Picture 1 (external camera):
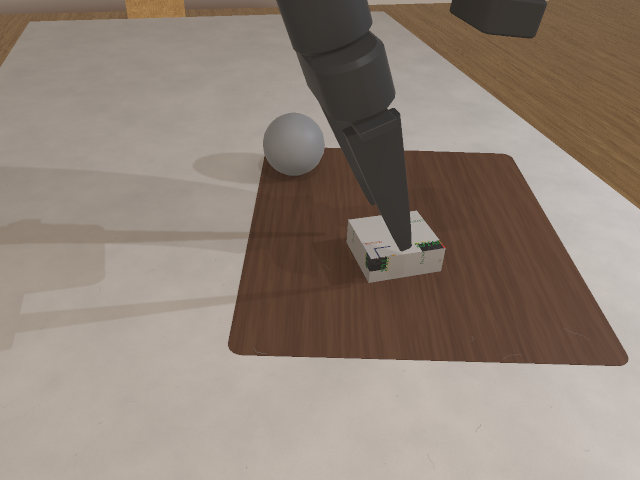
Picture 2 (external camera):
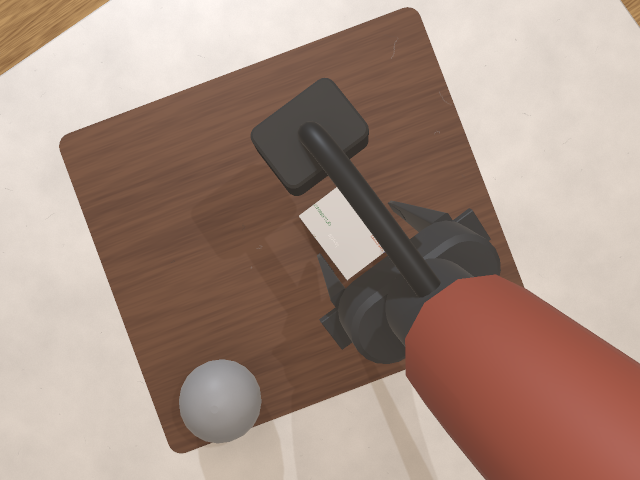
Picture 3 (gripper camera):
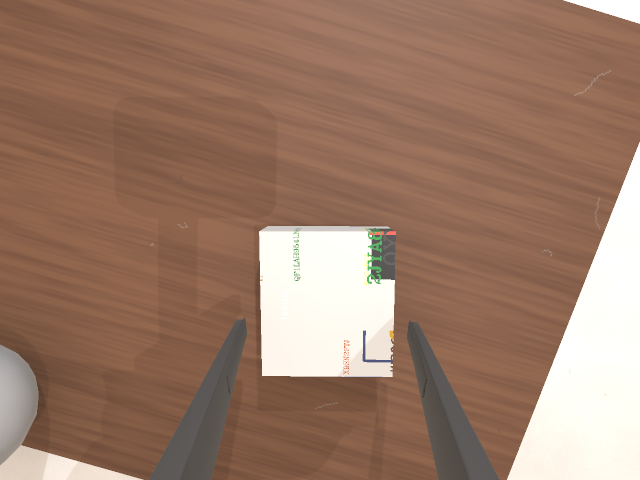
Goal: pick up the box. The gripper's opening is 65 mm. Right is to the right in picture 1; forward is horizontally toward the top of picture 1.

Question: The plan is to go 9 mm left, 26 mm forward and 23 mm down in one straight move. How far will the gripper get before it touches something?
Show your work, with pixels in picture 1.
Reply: Path of the gripper's tip: (389, 224) to (373, 229)
Height above the table: 33 mm to 10 mm
After 13 mm, a finger hits the box at (393, 251).
Answer: About 13 mm
